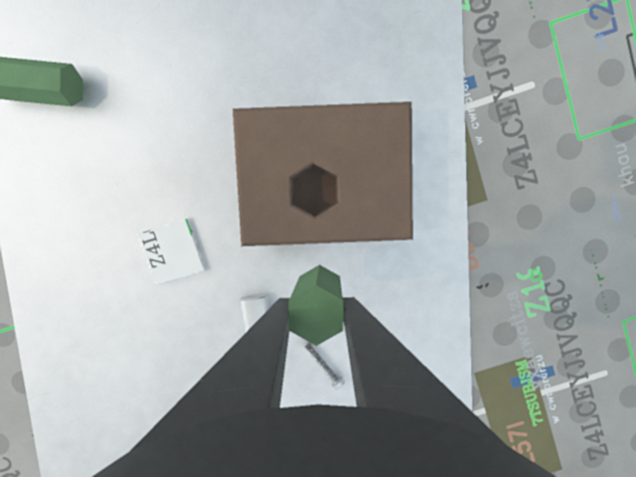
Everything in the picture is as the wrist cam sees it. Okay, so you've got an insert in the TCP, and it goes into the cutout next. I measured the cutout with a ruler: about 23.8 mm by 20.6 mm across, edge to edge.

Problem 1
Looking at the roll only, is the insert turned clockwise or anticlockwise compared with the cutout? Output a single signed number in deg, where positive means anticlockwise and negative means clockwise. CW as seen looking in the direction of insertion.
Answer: -2

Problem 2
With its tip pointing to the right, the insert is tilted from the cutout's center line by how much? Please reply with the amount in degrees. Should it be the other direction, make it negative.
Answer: 2

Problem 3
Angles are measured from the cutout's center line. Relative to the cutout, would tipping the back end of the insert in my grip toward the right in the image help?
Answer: Yes

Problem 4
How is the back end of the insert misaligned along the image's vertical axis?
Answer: Tilted up

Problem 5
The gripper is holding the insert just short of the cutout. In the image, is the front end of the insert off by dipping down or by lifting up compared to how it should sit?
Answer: down

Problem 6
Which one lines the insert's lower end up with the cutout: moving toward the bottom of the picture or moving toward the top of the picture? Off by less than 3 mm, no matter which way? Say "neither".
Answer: Up
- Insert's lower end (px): (319, 287)
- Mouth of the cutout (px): (314, 190)
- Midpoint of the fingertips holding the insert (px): (316, 304)
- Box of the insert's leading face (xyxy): [299, 265, 340, 309]
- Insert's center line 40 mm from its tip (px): (316, 314)

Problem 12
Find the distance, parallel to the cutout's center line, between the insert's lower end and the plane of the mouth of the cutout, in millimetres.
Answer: Unclear when looking along the axis: roughly 0 to 11 mm. A side view would help.
